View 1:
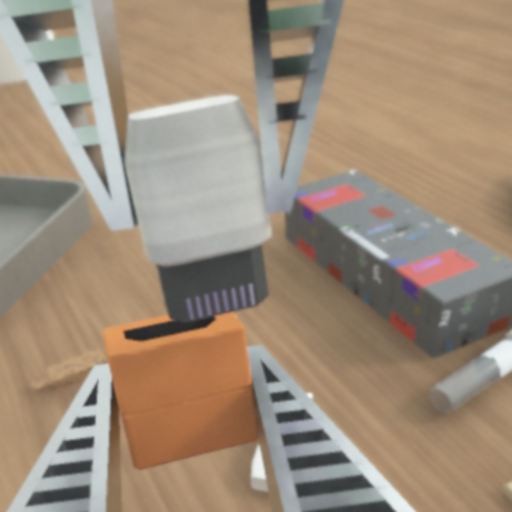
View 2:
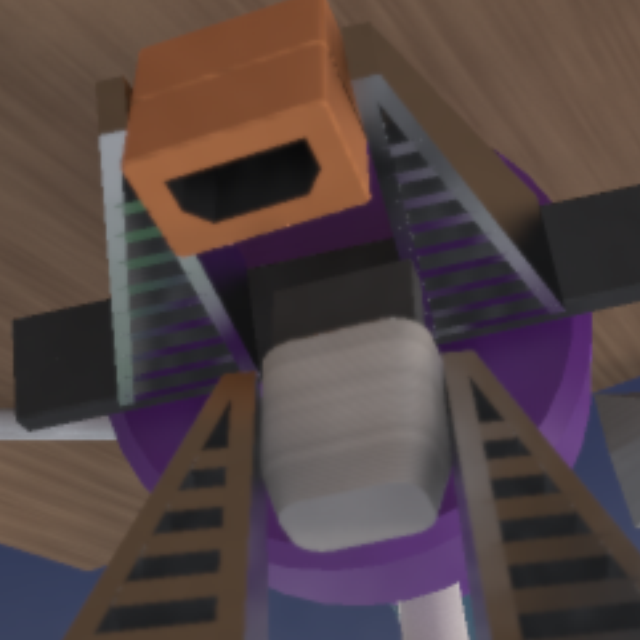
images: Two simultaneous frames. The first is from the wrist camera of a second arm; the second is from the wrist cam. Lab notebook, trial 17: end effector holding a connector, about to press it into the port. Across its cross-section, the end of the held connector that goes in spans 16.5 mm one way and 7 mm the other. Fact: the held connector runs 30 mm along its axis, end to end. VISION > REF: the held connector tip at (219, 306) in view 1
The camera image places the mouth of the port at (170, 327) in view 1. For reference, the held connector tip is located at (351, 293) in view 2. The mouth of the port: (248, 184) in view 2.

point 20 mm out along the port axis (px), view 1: (150, 219)
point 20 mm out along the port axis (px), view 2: (243, 308)
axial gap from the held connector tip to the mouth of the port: 7.0 mm
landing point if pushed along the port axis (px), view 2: (349, 253)
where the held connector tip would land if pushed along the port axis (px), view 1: (225, 346)
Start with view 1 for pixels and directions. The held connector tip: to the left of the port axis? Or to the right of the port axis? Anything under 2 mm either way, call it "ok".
right
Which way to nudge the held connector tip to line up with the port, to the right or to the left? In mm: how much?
left, 8.7 mm
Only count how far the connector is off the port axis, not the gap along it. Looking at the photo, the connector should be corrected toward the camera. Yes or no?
No
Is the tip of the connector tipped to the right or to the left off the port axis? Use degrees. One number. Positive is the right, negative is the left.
1
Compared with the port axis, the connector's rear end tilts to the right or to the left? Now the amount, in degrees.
left, 1 degree
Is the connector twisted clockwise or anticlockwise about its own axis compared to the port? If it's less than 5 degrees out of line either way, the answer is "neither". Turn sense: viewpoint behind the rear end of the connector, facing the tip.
neither
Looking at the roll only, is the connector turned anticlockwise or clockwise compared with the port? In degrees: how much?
clockwise, 2 degrees
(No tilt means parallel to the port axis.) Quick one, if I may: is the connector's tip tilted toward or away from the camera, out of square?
Away
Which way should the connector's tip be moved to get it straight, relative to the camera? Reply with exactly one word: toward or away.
toward
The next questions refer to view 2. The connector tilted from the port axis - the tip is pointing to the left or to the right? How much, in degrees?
right, 1 degree
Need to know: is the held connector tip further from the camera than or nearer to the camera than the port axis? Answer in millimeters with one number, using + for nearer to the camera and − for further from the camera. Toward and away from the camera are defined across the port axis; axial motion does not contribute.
-10.2
